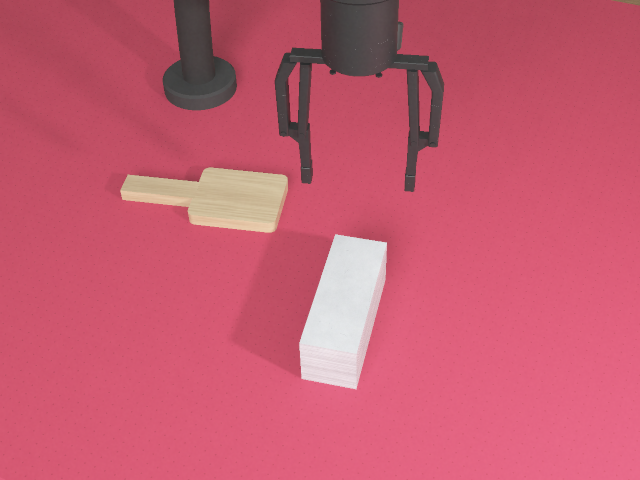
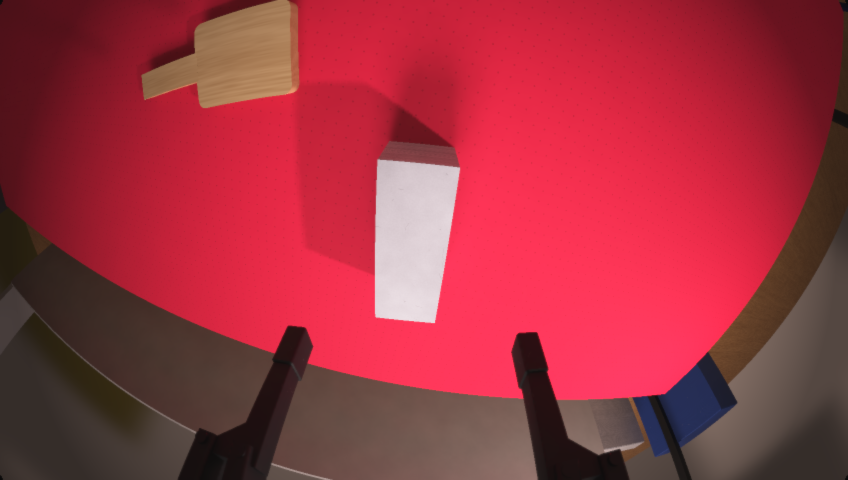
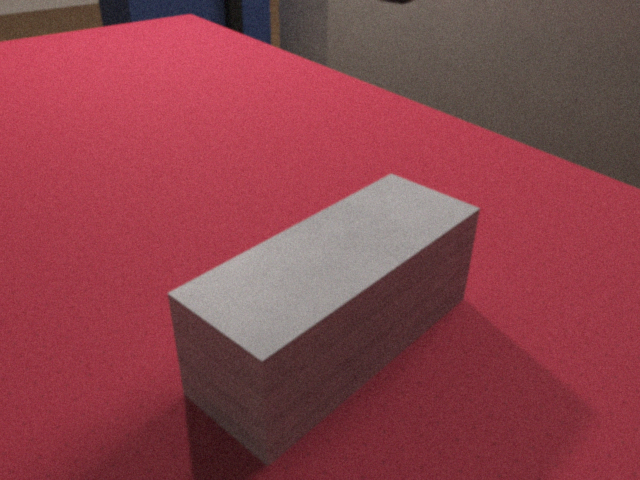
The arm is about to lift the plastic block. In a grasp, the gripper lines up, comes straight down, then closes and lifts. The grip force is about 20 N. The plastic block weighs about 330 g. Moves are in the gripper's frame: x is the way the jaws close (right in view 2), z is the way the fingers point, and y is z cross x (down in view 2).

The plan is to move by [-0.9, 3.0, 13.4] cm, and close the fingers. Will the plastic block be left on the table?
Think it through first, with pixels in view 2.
Open fingertips: [362, 233] and [461, 234]
Their height above the table: 2.4 cm
Way in: clear.
The fingers overlap it by 2.9 cm from their tips.
Width at the pads: 5.1 cm
Once gripped, the pads press on it about 5° from head-on.
Weight: about 330 g
Center of mass: [412, 236], 0.1 cm horizontally from the middle of where it's gripped
The pads can hold that.
Answer: No

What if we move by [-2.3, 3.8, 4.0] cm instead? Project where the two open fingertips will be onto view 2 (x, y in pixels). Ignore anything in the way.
[310, 324] and [446, 330]

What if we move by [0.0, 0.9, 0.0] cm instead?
[316, 351] and [508, 357]

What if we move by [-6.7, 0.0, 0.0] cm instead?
[190, 318] and [337, 339]
